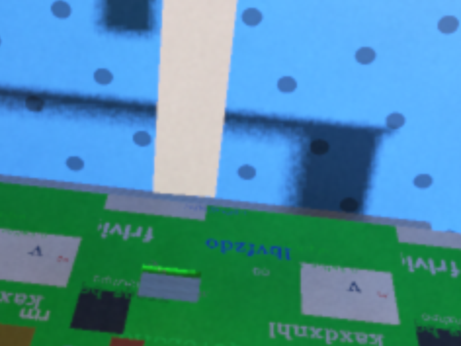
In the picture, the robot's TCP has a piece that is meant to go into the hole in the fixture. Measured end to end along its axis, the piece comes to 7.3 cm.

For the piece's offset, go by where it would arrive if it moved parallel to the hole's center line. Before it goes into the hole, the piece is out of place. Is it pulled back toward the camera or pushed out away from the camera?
Pushed out
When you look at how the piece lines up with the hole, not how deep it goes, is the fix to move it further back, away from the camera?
No
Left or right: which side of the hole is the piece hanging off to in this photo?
right
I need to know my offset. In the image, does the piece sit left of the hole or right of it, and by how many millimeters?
Right of it, 1.3 mm
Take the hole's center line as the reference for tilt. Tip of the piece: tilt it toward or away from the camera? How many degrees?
Toward, 5°
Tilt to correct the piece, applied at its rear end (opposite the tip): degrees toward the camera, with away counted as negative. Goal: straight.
-5°
